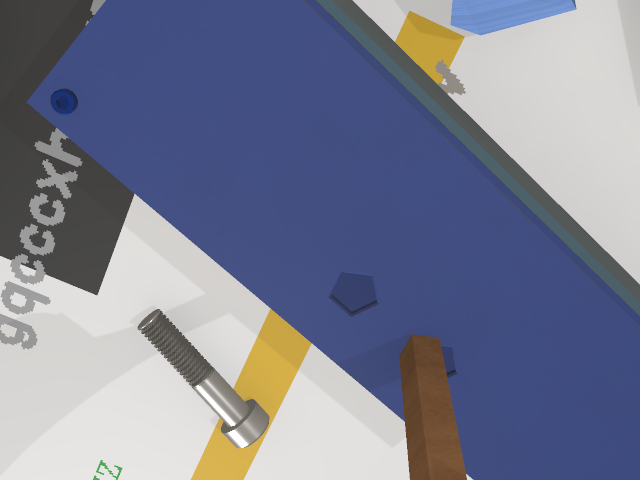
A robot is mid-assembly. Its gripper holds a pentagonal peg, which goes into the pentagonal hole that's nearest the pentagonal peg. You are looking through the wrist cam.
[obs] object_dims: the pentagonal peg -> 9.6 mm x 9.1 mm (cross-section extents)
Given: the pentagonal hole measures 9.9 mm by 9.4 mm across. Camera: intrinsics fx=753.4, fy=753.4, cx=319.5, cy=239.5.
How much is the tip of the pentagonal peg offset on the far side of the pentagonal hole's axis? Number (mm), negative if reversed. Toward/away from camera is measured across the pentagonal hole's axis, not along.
-3.4
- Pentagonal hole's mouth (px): (434, 363)
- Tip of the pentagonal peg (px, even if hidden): (422, 351)
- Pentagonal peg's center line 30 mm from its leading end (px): (434, 435)
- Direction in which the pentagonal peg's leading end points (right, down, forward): [0.05, -0.36, 0.93]
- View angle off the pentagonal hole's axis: 31°
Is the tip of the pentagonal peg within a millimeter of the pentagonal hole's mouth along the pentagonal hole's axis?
Yes
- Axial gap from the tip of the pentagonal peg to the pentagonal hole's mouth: 0.2 mm
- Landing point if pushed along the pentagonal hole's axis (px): (422, 351)
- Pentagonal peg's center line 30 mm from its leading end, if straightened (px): (435, 434)
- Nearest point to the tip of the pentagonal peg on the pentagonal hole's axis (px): (434, 363)
